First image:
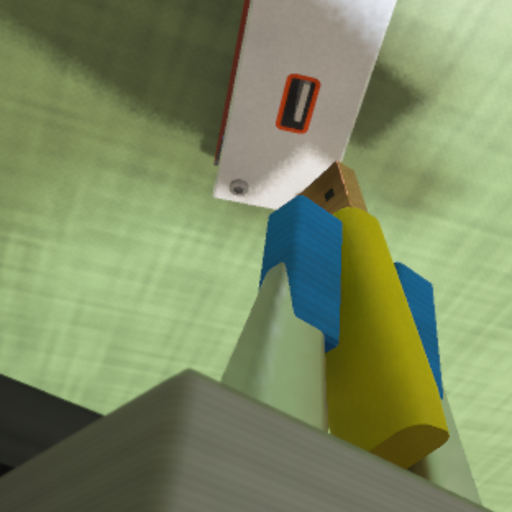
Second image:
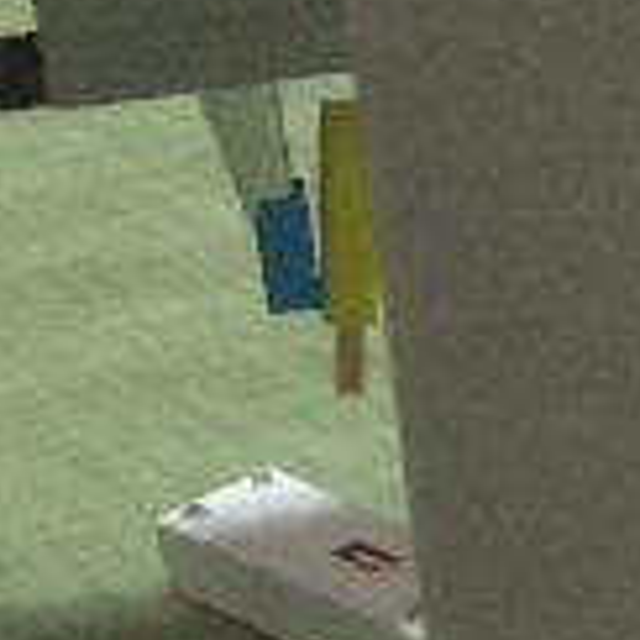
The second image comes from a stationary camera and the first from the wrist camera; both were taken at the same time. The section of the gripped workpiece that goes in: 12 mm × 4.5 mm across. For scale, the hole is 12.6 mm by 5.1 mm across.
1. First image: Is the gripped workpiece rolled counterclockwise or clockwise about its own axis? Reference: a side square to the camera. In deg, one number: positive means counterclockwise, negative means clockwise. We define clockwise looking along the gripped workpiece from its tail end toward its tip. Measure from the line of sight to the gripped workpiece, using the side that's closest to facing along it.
34.6
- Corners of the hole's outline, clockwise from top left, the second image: (333, 553), (357, 542), (399, 561), (376, 572)
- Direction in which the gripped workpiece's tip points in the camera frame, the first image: [-0.22, -0.62, 0.75]
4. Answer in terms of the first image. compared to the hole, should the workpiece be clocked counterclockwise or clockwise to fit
counterclockwise
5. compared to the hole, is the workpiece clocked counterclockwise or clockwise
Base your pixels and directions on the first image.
clockwise
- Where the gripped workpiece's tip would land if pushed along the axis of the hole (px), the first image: (326, 94)
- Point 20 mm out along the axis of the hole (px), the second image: (346, 450)
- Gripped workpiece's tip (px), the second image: (348, 389)
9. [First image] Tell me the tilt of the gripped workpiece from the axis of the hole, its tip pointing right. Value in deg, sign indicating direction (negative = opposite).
-13.0
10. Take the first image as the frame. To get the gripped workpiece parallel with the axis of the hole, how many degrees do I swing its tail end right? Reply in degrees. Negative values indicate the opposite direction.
-13.0
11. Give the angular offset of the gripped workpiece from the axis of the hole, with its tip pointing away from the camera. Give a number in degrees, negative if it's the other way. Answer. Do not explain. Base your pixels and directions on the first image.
-0.9
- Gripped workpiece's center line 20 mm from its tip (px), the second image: (347, 270)
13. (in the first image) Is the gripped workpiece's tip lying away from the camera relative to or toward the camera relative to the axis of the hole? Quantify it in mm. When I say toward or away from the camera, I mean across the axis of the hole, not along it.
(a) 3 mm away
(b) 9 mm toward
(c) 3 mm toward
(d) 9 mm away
c
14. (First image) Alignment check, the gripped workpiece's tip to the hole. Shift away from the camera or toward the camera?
Away
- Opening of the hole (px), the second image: (366, 557)
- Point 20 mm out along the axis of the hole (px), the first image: (290, 166)
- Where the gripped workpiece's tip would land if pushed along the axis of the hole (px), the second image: (376, 540)
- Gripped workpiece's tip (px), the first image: (321, 186)
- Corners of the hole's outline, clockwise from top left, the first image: (292, 77), (316, 82), (302, 130), (279, 125)
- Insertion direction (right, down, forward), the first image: [0.01, -0.61, 0.79]
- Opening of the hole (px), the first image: (297, 104)
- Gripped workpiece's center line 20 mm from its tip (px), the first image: (346, 277)
